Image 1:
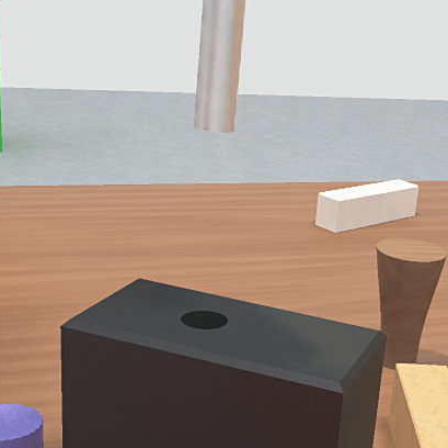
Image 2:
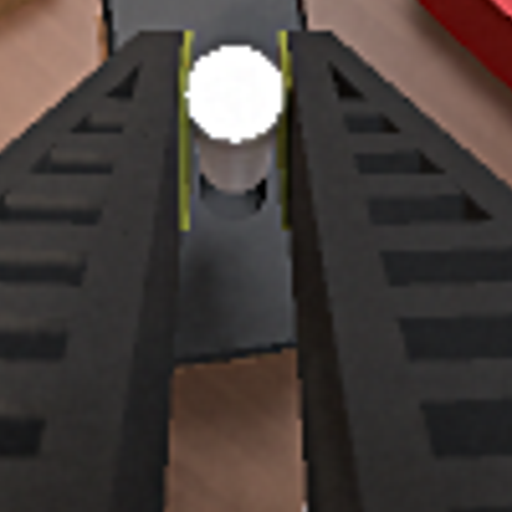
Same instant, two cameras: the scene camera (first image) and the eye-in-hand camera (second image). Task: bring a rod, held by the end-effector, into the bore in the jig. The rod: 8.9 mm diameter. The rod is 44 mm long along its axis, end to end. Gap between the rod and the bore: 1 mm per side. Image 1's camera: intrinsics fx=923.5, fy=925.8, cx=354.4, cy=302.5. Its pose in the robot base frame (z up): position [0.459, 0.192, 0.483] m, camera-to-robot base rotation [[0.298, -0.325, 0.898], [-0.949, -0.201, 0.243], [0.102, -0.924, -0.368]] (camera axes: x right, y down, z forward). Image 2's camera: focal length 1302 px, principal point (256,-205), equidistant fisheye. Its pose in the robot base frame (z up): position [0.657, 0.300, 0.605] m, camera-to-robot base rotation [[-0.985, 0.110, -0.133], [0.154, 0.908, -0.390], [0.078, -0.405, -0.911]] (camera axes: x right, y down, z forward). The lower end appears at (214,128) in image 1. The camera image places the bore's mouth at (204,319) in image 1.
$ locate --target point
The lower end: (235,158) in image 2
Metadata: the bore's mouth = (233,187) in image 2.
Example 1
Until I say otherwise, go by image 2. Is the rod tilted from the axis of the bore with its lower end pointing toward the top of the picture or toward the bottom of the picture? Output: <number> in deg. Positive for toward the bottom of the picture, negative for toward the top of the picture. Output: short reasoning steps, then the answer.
Lower end at (235,158)
30 mm back along its center line: (235,118)
If it were straight, that would be at (253,118)
The difference has a component of 0.2 px toward the top of the picture
At about 9.35 px/mm, that's 0.2 / 9.35 = 0.0 mm
Its top leans asin(0.0 / 30) = 0° that way
Final answer: 0
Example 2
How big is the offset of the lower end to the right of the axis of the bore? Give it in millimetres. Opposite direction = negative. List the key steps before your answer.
Lower end at (235,158), bore at (233,187)
Gap along the axis ≈ 44.2 mm
Pushed straight in, it lands at (217,195)
Its miss has a component of 15.2 px left
Scale that way ≈ 6.27 px/mm
Offset = 15.2 / 6.27 = 2.4 mm
Final answer: -2.4
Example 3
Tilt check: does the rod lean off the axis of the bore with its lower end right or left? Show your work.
Lower end at (235,158)
30 mm back along its center line: (235,118)
If it were straight, that would be at (253,118)
The difference has a component of 17.9 px left
At about 9.57 px/mm, that's 17.9 / 9.57 = 1.9 mm
Its top leans asin(1.9 / 30) = 4° that way, so its lower end points right
Final answer: Right
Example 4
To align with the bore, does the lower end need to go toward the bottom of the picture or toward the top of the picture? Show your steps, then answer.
Lower end at (235,158), bore at (233,187)
Gap along the axis ≈ 44.2 mm
Pushed straight in, it lands at (217,195)
Its miss has a component of 8.4 px toward the bottom of the picture
Scale that way ≈ 6.14 px/mm
Offset = 8.4 / 6.14 = 1.4 mm
Final answer: Up
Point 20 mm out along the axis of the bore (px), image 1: (208,238)
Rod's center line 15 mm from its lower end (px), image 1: (219,58)
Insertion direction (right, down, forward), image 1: [-0.10, 0.92, 0.37]
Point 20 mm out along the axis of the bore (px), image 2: (241,171)
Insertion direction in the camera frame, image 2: [-0.08, 0.40, 0.91]
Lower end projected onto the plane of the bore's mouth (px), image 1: (205,315)
